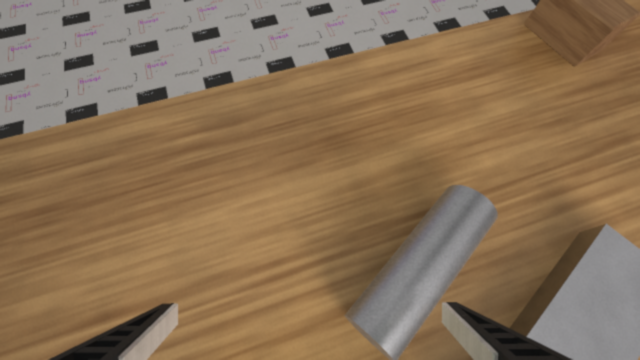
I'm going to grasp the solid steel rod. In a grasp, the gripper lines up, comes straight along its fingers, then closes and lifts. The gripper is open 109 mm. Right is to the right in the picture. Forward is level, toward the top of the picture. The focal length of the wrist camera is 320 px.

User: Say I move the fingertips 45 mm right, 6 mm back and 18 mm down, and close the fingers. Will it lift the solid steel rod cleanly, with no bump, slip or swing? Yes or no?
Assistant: No

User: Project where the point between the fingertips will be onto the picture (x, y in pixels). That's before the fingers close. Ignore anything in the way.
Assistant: (408, 327)

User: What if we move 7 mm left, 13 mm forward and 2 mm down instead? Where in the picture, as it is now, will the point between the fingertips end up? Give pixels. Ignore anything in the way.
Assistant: (294, 281)

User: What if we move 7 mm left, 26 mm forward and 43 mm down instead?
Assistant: (299, 265)
